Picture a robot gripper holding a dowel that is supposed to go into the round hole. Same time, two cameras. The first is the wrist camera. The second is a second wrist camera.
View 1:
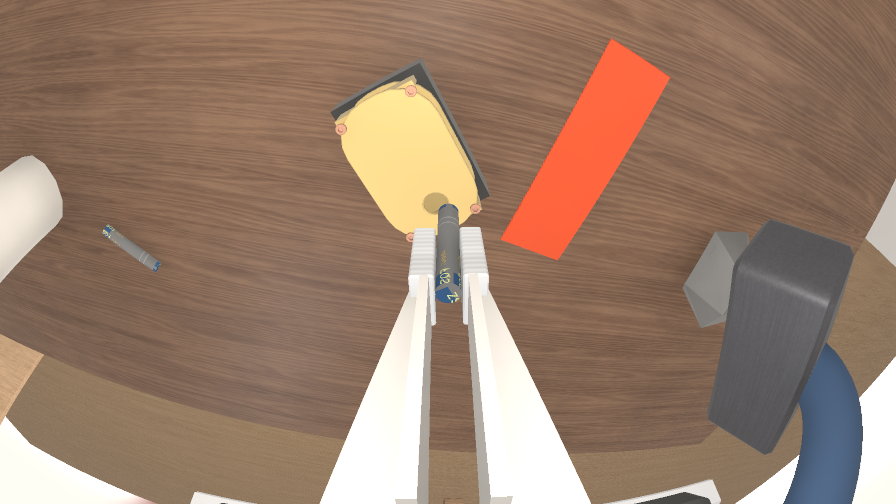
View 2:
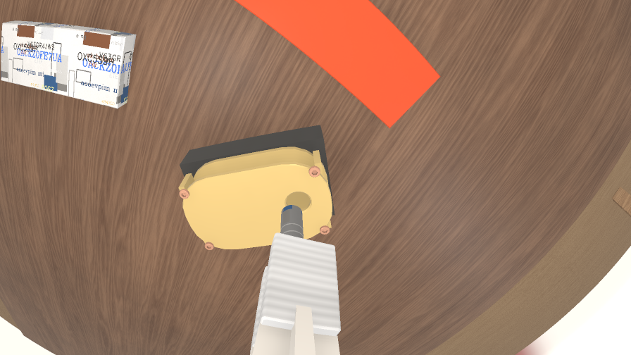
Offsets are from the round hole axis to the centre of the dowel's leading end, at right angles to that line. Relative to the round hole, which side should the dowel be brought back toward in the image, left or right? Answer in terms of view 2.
Right
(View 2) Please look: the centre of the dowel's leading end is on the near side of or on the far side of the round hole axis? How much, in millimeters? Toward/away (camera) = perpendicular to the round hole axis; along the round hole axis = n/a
6.4 mm to the near side
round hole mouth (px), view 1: (435, 204)
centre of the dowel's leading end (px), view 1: (448, 212)
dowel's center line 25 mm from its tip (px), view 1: (448, 246)
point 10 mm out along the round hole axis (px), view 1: (435, 215)
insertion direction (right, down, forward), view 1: [-0.02, -0.57, 0.82]
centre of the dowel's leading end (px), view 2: (291, 213)
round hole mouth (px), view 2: (298, 202)
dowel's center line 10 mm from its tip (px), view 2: (291, 230)
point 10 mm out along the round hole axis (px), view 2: (298, 216)
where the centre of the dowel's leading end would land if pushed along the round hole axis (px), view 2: (291, 191)
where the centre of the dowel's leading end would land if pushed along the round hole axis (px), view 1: (447, 195)
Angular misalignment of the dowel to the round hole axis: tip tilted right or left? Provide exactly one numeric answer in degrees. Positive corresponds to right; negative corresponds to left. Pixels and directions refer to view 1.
+1
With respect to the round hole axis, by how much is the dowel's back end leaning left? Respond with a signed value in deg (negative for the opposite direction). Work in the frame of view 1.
+1
